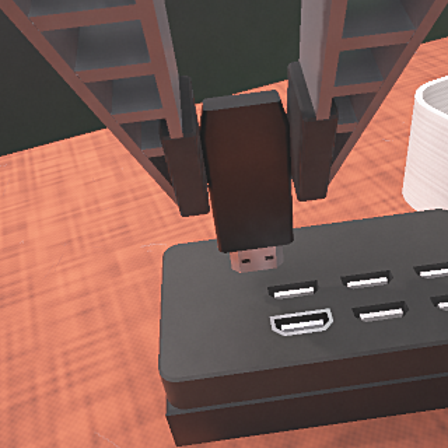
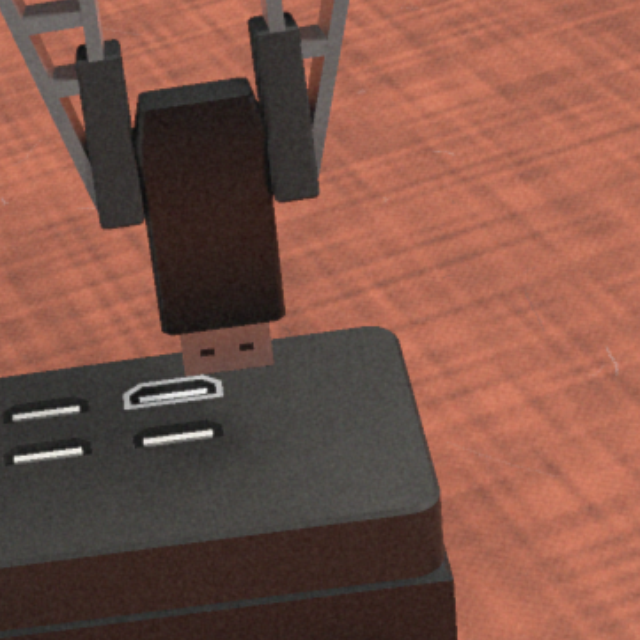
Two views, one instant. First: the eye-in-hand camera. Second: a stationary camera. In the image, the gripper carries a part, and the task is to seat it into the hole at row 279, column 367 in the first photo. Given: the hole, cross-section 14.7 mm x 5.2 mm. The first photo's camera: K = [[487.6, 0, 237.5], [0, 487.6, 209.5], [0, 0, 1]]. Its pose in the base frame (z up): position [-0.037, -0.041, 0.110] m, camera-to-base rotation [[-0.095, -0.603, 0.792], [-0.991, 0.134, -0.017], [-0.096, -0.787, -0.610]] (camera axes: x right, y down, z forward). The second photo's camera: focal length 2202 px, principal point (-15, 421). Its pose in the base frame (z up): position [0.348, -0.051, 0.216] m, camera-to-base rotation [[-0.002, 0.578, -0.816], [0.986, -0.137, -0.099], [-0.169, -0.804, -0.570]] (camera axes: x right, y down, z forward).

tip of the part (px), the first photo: (257, 265)
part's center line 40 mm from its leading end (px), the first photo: (244, 134)
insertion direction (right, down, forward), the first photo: [0.10, 0.79, 0.61]
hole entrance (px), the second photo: (46, 450)
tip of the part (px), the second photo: (228, 363)
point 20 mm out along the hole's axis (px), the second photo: (27, 349)
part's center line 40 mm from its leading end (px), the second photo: (200, 143)
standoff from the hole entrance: 11.9 mm
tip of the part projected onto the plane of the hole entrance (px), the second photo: (236, 424)
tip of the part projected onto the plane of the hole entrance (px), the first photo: (260, 295)
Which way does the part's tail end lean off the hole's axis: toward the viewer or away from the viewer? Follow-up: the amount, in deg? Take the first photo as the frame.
0 degrees
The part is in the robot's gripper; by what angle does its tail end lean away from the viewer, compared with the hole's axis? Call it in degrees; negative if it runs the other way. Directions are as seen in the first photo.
0
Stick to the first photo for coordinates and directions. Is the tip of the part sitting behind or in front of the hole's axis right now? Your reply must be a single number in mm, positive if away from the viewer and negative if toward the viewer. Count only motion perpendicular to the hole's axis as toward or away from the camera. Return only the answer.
-6.9
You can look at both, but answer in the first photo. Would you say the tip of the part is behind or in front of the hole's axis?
in front
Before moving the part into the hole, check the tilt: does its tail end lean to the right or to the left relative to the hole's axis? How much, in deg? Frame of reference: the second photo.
0 degrees
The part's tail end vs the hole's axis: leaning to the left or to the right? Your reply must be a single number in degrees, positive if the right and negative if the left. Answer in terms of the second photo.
0
